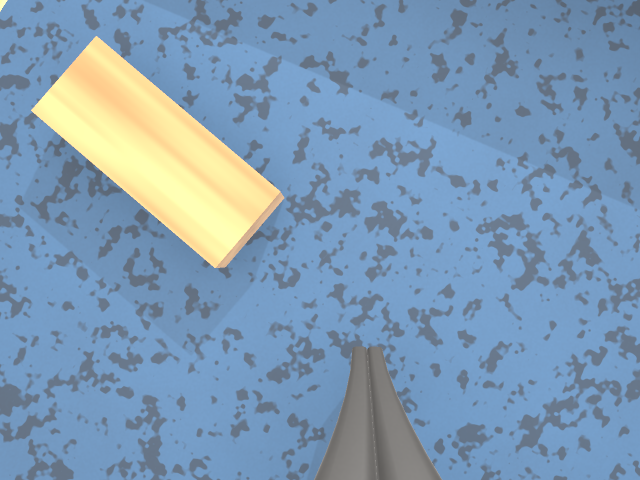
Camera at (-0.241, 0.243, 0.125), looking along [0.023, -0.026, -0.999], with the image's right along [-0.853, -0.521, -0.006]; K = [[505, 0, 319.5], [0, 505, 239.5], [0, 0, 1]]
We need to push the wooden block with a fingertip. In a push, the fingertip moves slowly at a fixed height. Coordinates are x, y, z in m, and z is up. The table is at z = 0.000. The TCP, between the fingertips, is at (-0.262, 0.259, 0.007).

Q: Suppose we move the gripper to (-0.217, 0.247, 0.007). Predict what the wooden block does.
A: It slides along with almost no turn.

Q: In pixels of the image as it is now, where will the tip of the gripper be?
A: (228, 218)

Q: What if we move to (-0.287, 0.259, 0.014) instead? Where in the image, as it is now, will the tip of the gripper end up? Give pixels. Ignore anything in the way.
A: (466, 428)

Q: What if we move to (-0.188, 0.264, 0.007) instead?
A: (83, 216)
